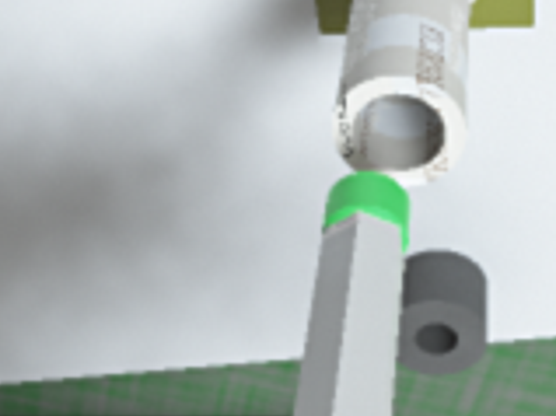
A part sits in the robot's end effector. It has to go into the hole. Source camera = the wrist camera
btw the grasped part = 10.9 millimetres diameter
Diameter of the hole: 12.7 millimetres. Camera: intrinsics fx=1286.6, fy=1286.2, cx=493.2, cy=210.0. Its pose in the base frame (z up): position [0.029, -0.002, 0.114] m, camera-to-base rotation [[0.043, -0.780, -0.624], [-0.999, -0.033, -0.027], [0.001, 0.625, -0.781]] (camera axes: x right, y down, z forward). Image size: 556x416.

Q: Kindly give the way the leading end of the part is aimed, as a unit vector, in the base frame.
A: [0.00, 0.00, -1.00]
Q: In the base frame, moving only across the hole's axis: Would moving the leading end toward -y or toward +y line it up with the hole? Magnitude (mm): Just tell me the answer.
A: -y, 3.2 mm
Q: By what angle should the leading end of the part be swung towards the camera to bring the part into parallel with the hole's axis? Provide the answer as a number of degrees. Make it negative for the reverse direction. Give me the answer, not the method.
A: 0
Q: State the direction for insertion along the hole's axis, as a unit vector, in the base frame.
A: [0.00, 0.00, -1.00]
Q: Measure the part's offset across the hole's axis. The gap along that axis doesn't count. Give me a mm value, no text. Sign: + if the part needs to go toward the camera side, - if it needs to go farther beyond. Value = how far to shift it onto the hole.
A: 3.7
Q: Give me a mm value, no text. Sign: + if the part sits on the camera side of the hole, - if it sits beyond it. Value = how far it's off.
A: -3.7
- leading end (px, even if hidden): (369, 200)
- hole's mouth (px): (399, 133)
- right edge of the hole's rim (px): (446, 138)
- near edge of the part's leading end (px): (372, 173)
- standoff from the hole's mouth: 10.4 mm
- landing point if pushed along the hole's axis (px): (375, 152)
